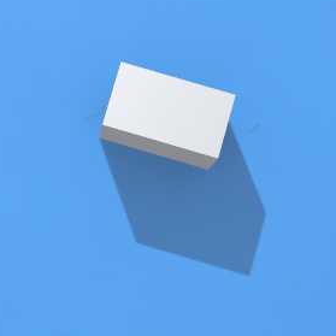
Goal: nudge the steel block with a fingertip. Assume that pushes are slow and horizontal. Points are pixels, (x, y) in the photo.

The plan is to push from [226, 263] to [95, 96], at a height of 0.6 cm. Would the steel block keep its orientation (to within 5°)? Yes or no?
No
